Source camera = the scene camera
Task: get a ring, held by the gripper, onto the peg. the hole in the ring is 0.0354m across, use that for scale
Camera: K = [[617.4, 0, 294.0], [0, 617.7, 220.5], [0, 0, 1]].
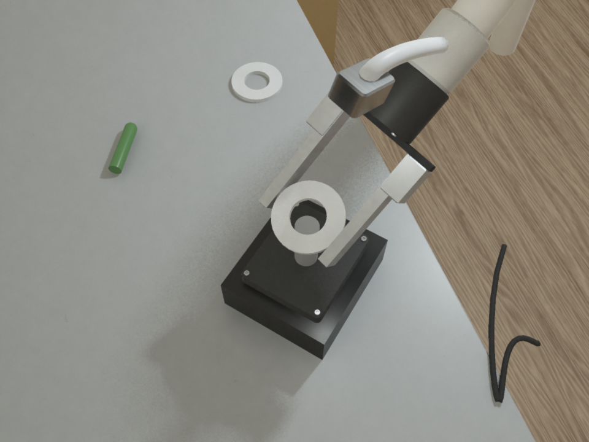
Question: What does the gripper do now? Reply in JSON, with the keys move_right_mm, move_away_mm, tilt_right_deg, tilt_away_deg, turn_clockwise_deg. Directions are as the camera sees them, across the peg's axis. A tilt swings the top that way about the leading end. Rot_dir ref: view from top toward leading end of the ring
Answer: {"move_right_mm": -1.2, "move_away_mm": 0.6, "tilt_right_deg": 8, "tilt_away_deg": 17, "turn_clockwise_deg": 0}

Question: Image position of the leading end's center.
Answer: [308, 218]

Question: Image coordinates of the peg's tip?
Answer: [307, 226]

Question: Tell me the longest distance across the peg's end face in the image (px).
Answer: 25 px

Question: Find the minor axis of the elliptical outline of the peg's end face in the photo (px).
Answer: 21 px

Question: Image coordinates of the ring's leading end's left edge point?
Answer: [272, 217]

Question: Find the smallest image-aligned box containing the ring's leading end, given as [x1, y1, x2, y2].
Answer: [272, 182, 345, 254]

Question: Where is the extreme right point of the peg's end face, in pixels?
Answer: [319, 226]

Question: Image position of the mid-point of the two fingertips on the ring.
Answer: [296, 233]

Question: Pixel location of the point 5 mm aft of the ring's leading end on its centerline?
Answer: [308, 216]

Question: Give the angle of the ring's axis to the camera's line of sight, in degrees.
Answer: 17°

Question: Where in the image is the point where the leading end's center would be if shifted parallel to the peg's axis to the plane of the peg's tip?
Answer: [308, 227]
